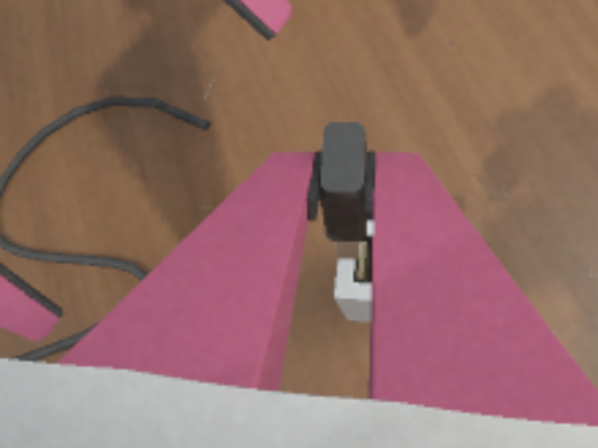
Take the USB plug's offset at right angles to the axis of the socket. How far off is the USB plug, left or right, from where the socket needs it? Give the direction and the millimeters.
1.6 mm left

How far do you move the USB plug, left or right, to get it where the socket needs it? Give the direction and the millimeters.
1.6 mm right

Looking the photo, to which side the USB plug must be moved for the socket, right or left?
Right

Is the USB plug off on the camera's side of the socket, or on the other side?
the camera's side

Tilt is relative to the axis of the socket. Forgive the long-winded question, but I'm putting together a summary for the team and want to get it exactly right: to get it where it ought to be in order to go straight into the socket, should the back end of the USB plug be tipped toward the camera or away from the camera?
Toward

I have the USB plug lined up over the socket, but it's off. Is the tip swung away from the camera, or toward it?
Toward the camera.

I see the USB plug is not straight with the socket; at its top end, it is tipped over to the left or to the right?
It is tipped to the right.

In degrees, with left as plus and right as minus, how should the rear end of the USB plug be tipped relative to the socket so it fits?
+6°

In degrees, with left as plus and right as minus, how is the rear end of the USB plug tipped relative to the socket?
-6°
